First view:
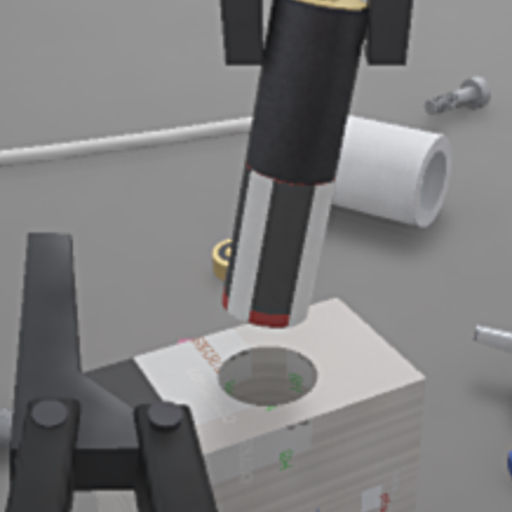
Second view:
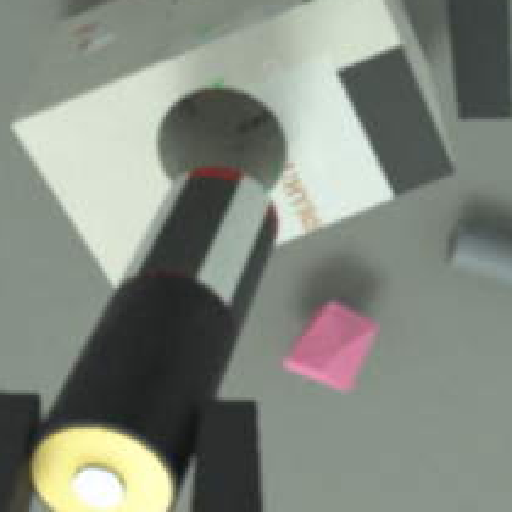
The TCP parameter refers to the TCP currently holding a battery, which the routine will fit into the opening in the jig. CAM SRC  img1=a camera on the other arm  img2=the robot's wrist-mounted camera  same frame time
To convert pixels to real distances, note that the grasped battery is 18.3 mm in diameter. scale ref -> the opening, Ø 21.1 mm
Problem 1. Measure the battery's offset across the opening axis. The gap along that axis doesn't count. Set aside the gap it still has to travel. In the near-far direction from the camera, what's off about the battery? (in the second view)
It's too far from the camera.
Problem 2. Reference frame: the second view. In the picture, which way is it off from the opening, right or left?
right
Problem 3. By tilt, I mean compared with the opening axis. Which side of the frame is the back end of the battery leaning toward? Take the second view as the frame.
Left
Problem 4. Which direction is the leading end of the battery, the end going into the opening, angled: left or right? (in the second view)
right
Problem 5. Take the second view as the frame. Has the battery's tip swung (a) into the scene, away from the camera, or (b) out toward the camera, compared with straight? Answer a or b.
b
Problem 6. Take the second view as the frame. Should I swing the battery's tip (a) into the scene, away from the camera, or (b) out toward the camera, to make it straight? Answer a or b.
a
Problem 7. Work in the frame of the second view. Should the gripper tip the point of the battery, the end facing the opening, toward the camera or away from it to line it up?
Away from it
